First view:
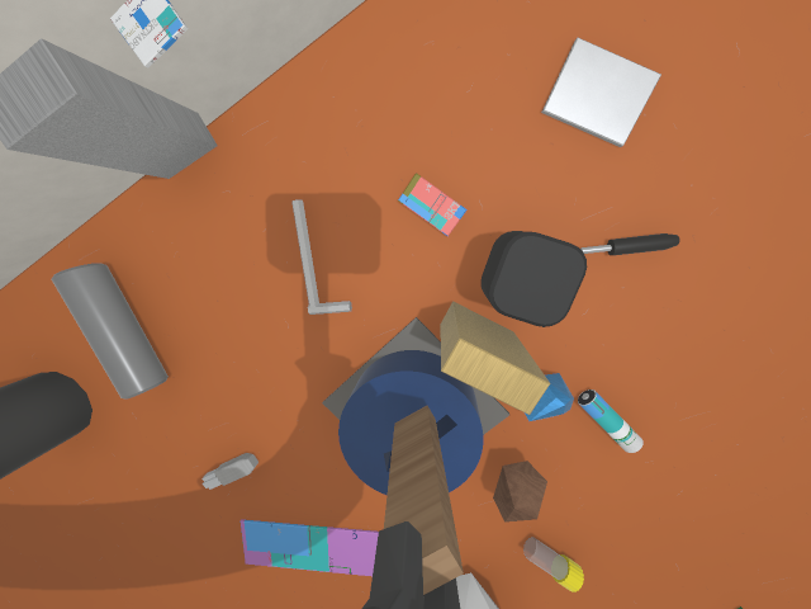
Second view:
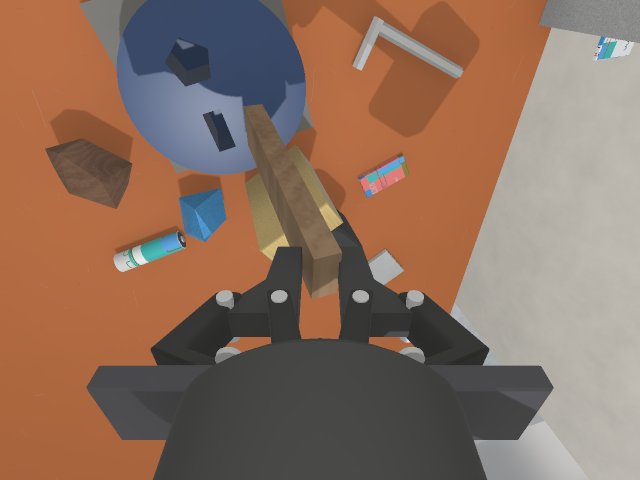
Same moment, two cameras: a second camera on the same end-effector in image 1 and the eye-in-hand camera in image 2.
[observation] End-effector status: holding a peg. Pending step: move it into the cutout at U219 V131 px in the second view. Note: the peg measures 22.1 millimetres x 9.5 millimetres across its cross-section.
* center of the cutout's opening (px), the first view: (439, 430)
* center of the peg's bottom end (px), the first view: (415, 421)
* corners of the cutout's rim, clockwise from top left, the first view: (420, 435), (446, 414), (457, 424), (431, 445)
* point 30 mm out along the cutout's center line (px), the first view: (438, 462)
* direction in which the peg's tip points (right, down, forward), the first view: [0.00, -0.08, 1.00]
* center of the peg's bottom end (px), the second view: (254, 125)
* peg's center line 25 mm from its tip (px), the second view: (266, 150)
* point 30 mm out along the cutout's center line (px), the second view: (222, 153)
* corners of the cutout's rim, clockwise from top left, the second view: (202, 114), (220, 108), (236, 146), (219, 152)
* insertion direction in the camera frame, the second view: [-0.27, -0.60, 0.75]
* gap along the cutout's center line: 12.0 mm
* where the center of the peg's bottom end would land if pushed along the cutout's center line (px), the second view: (252, 117)
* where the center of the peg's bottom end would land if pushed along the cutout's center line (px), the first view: (416, 410)
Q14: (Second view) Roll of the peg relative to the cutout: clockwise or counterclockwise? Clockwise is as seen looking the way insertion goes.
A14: clockwise
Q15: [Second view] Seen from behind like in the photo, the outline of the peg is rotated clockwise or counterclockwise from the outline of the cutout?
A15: clockwise
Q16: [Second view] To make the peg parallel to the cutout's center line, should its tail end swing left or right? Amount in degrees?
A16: 4 deg left
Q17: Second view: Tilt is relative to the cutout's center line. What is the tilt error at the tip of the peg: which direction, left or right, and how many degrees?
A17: Left, 4°
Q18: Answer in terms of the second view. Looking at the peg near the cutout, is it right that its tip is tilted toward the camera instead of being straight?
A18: Yes
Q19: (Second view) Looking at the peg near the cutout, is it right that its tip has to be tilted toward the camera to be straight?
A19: No
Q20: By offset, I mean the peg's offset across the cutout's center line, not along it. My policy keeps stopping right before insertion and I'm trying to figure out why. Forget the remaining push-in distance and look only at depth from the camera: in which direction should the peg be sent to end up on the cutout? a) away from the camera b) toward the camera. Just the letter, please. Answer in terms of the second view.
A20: a
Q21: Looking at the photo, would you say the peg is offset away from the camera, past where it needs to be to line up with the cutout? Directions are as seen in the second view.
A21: No
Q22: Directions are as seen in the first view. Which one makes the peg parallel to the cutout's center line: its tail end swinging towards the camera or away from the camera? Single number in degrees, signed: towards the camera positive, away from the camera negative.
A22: -9
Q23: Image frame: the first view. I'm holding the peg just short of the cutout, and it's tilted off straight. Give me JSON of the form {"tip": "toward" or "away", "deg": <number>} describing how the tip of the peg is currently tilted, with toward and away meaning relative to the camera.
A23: {"tip": "away", "deg": 9}
